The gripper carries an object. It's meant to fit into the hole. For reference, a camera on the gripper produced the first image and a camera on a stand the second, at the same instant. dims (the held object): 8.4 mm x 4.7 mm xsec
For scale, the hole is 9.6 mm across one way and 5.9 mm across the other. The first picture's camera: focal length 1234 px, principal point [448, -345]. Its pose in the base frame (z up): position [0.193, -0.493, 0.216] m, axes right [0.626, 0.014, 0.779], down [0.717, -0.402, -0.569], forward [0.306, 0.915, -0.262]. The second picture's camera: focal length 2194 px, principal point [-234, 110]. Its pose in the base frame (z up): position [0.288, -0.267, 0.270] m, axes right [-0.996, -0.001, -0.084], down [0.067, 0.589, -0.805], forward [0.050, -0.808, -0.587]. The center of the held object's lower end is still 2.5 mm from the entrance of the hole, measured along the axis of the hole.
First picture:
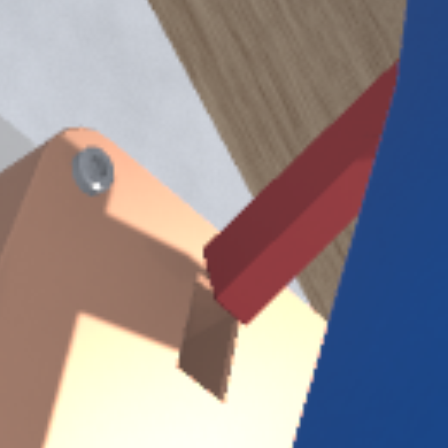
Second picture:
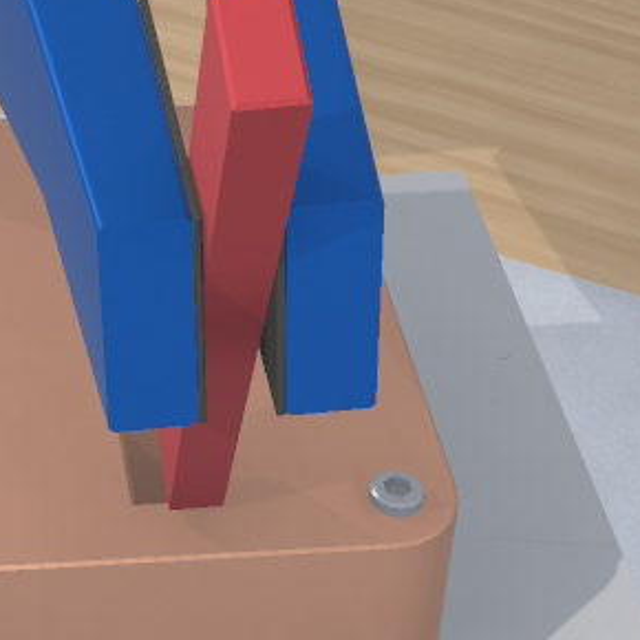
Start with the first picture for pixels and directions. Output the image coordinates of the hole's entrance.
[210, 336]
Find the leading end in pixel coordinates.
[221, 288]
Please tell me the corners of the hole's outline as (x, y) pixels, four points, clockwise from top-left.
[200, 278], [238, 309], [222, 397], [180, 364]
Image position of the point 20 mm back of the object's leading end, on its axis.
[368, 144]
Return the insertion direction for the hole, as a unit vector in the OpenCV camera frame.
[-0.78, 0.57, 0.26]
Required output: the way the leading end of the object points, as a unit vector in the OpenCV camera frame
[-0.73, 0.66, -0.17]
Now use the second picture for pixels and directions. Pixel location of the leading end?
[188, 462]
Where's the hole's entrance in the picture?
[161, 460]
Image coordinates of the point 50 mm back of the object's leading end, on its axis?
[230, 220]
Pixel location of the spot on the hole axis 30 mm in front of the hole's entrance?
[169, 198]
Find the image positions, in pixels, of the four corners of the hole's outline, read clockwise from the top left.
[121, 424], [185, 420], [202, 497], [135, 501]
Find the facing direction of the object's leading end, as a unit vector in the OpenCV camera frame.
[0.11, 0.47, 0.88]
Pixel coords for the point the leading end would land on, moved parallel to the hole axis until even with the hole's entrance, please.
[188, 483]
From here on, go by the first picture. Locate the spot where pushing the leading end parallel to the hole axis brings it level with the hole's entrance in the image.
[203, 298]
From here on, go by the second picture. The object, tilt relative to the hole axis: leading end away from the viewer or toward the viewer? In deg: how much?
away, 25.4°
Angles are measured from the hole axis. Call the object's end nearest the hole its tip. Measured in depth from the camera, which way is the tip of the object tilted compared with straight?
Away from the camera
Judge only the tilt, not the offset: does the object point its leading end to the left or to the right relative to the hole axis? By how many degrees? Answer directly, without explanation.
left, 2.2°
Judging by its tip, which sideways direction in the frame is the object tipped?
Left
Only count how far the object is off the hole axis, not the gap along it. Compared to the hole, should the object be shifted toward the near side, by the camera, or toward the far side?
Toward the far side, 2.6 mm.
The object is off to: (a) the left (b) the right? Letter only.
b
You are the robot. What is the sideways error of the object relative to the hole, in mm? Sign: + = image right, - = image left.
+2.4 mm
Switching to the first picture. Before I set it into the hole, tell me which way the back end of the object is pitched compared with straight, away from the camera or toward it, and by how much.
Away from the camera by 21.5°
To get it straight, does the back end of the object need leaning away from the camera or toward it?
Toward the camera
